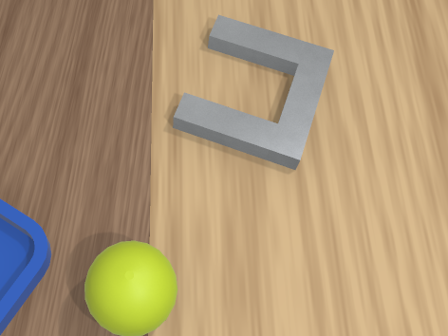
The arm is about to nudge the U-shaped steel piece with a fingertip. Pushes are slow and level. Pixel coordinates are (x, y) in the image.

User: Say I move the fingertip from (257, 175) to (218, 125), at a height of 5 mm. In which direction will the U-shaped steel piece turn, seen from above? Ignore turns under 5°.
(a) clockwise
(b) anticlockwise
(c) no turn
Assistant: a
